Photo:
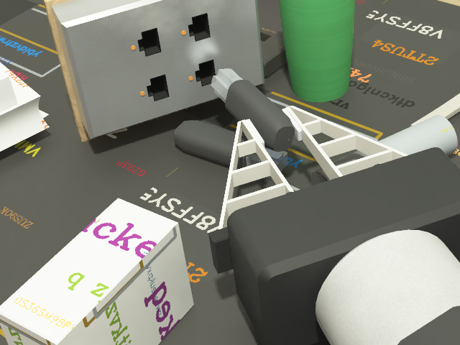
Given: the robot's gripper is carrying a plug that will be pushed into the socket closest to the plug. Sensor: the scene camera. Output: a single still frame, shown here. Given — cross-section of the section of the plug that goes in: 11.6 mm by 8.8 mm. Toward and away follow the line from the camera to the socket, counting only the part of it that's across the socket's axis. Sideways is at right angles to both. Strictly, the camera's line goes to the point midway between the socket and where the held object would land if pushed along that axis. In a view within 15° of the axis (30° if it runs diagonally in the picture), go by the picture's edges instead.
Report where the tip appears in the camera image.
(222, 80)

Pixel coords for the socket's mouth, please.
(207, 73)

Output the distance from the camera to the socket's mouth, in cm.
40.7 cm

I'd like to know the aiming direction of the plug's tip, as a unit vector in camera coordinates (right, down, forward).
[-0.47, -0.52, 0.71]

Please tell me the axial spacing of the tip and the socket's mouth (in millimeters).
7.8

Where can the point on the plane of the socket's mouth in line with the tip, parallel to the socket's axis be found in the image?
(215, 71)

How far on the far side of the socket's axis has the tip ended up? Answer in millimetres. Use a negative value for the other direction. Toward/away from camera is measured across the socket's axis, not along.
+2.4

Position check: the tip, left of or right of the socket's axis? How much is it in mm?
3.3 mm right

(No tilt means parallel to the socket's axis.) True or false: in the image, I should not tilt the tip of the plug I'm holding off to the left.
True

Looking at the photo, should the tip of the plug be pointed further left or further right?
It should be pointed further right.

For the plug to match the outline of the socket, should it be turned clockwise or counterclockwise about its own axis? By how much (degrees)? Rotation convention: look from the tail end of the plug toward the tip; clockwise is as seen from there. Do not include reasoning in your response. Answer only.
21° counterclockwise

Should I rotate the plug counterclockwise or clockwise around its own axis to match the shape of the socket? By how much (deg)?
21° counterclockwise
